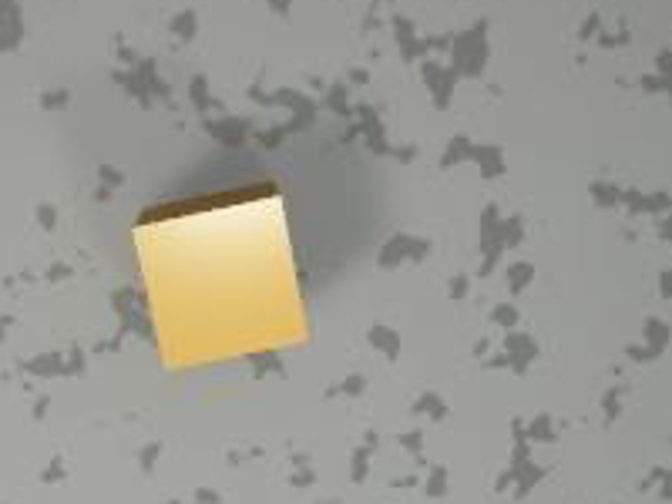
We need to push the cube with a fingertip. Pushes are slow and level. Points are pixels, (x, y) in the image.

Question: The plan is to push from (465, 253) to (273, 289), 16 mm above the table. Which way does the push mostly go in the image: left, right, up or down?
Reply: left

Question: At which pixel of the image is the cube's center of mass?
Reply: (221, 271)

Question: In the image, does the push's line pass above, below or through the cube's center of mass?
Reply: Below it

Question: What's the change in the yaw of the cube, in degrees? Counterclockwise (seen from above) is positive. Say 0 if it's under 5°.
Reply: -16
